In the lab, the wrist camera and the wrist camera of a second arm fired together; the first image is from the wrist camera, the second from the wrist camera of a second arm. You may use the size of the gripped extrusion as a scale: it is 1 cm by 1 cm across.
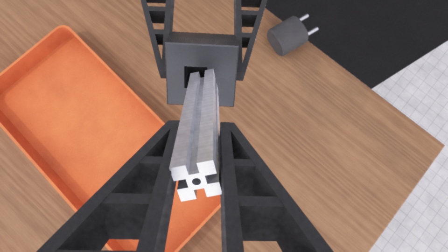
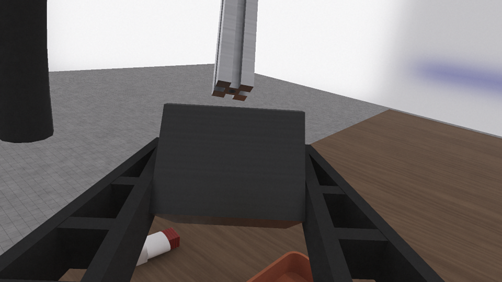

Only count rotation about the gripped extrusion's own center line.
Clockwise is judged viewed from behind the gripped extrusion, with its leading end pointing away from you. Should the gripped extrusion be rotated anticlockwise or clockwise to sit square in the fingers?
Clockwise
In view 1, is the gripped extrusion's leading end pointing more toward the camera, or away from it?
Away
